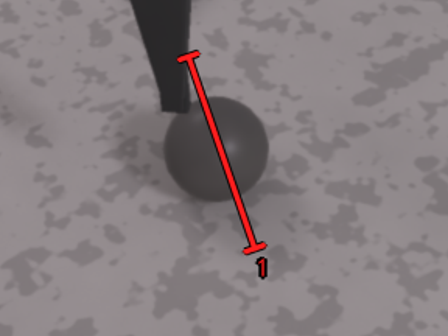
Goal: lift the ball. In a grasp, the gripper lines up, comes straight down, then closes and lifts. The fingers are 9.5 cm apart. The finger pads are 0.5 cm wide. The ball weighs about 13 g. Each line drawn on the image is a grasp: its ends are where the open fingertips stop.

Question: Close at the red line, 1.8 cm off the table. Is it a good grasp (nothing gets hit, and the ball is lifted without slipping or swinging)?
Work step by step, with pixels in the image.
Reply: Open fingertips: (188, 56) and (254, 248)
Way in: clear.
The fingers overlap it by 1.7 cm from their tips.
Width at the pads: 3.3 cm
Once gripped, the pads press on it about 10° from head-on.
Weight: about 13 g
Center of mass: (216, 149), 0.1 cm horizontally from the middle of where it's gripped
The pads can hold that.
Answer: Yes.
